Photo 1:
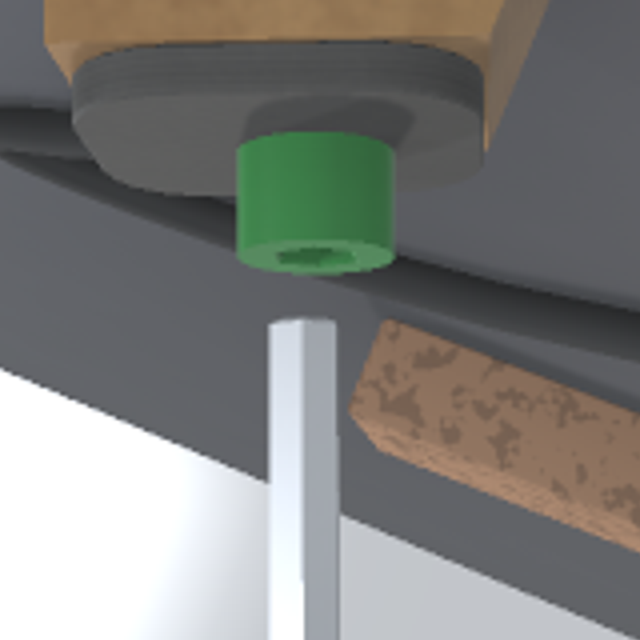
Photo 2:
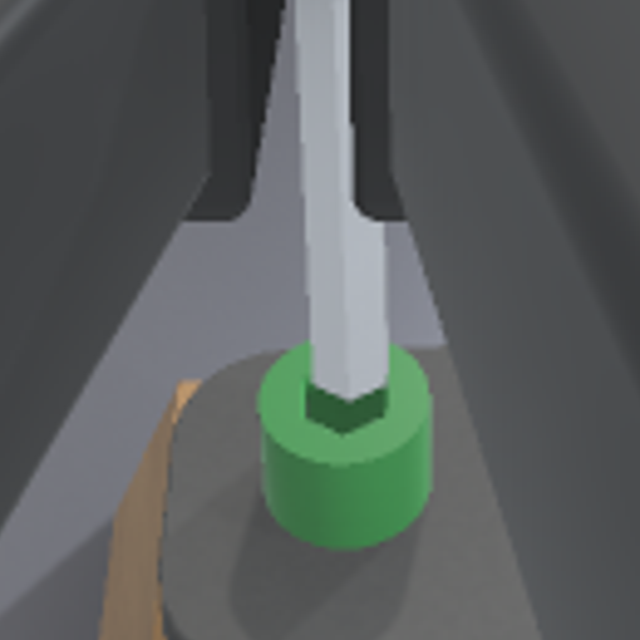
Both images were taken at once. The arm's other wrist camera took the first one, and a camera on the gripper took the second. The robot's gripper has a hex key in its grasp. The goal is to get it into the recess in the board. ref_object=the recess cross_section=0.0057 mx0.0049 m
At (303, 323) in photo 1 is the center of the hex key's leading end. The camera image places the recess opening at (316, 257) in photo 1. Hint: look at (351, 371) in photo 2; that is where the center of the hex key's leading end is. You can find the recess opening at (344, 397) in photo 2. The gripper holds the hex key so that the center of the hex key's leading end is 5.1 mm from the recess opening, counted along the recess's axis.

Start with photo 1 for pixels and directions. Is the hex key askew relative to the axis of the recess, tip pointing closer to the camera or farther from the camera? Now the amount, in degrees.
Farther, 0.5°
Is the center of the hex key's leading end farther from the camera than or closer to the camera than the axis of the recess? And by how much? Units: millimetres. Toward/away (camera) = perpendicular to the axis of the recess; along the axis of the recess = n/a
Closer, 2.9 mm
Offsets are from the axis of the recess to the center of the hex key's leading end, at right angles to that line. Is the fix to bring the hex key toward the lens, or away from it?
Away from the lens, 2.9 mm.
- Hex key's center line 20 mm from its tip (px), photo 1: (305, 622)
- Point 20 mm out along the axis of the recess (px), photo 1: (318, 549)
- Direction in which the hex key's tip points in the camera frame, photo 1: [-0.01, -1.00, 0.04]
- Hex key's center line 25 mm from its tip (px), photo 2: (338, 43)
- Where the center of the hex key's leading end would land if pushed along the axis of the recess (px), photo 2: (353, 433)
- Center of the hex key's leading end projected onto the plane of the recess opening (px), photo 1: (303, 247)
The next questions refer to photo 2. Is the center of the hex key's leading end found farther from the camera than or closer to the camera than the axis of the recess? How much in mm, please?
Closer, 3.0 mm
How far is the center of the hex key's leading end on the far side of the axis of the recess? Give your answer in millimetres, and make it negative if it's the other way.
-3.0
